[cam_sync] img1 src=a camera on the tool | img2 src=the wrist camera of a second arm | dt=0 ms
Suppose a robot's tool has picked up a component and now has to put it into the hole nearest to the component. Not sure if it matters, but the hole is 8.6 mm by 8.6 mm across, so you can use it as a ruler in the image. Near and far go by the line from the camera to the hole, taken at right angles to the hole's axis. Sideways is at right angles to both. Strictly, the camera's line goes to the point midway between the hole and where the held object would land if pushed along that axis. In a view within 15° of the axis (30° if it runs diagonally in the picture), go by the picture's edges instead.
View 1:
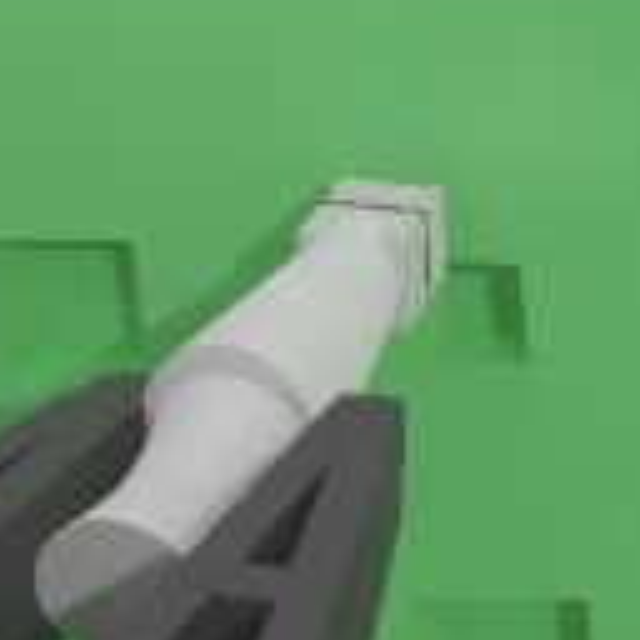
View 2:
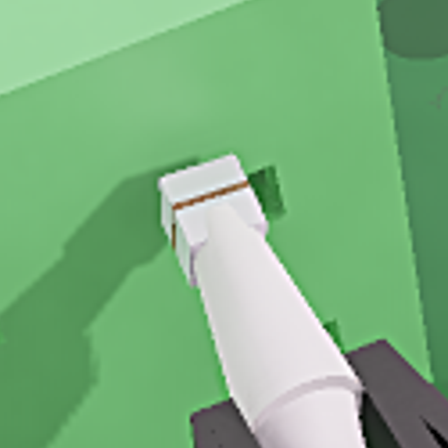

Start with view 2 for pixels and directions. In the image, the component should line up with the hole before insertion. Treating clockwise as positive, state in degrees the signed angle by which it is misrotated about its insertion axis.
+6.6°

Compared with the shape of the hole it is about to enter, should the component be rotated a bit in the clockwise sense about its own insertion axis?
No

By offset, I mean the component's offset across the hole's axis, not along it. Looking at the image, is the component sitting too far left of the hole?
Yes

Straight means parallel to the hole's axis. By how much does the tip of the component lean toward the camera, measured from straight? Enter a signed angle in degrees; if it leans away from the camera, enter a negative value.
7.8°

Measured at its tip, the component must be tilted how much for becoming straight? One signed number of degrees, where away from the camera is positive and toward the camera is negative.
+7.8°

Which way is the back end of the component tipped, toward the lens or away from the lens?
Away from the lens

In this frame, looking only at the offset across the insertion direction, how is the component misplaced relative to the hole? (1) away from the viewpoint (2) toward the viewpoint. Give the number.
2

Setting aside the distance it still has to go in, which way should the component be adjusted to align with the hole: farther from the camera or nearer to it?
Farther

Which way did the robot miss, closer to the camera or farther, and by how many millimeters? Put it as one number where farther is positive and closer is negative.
-9.1 mm
